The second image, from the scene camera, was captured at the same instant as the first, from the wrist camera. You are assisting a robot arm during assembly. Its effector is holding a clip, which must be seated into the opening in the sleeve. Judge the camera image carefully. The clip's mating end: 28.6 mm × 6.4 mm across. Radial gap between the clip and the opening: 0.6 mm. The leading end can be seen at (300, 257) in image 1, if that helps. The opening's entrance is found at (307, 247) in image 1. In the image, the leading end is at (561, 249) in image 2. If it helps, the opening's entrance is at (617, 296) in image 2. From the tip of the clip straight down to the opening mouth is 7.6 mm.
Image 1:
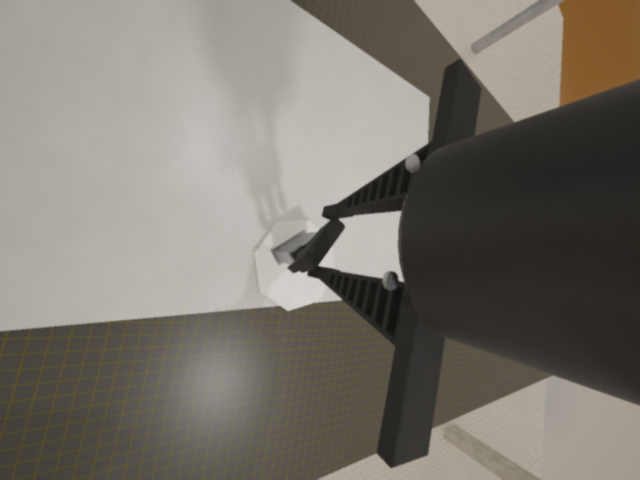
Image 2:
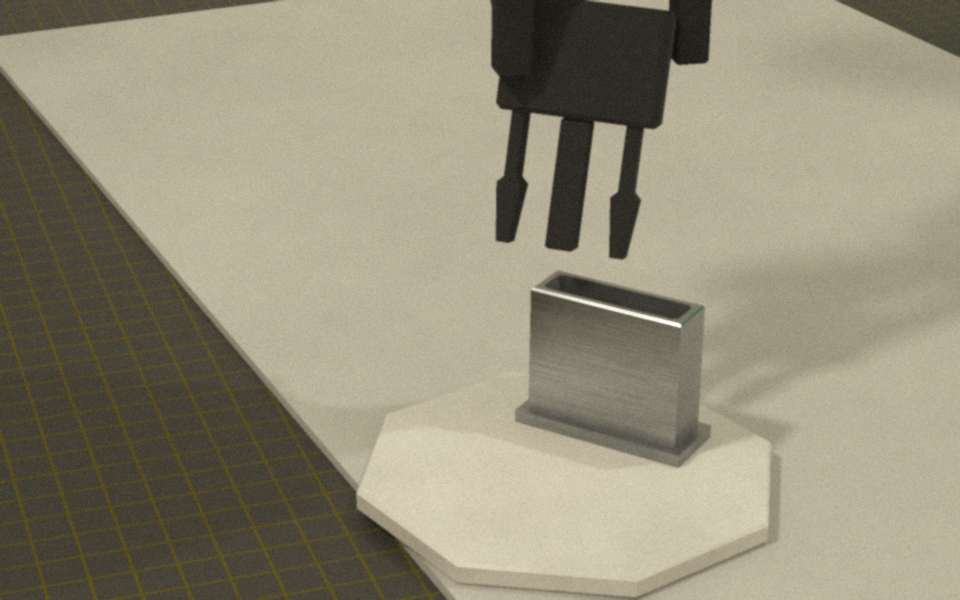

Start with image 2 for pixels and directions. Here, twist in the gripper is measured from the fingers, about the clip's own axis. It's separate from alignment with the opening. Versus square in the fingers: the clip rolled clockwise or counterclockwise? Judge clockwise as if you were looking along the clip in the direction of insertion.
clockwise
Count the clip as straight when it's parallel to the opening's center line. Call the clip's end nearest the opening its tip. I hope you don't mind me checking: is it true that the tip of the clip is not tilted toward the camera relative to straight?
No
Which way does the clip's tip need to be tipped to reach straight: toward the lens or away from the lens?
Away from the lens, by 17°.
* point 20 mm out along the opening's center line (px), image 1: (321, 248)
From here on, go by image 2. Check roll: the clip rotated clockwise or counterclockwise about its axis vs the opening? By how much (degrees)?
counterclockwise, 17°
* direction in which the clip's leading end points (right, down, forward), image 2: [-0.12, 0.98, 0.14]
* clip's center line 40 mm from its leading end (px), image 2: (587, 47)
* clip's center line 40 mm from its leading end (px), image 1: (320, 244)
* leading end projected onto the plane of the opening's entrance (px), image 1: (295, 256)
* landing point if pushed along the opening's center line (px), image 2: (560, 283)
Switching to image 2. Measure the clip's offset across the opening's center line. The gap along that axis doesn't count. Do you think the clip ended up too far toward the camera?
No
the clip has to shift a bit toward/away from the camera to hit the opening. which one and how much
toward, 5.1 mm
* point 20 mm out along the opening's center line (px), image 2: (620, 202)
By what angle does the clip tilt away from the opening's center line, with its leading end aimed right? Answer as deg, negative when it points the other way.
-6
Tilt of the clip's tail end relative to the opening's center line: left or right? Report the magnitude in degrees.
right, 6°
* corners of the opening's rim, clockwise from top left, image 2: (541, 286), (560, 273), (694, 306), (677, 320)
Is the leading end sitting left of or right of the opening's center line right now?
left
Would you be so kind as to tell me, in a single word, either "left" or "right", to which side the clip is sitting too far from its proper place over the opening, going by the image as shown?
left
